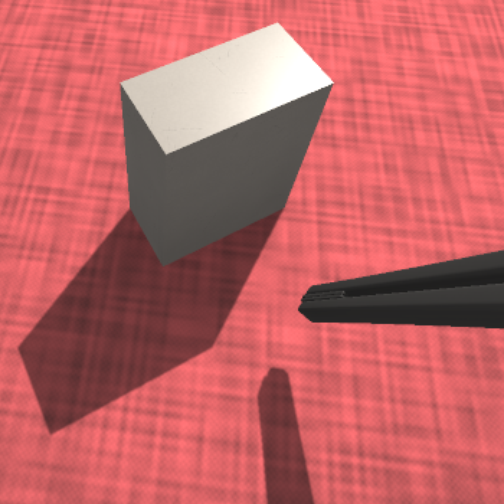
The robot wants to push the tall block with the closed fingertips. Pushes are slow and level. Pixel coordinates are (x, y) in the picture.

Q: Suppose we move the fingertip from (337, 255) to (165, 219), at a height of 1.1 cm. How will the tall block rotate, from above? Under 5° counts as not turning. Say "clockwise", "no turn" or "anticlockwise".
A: clockwise
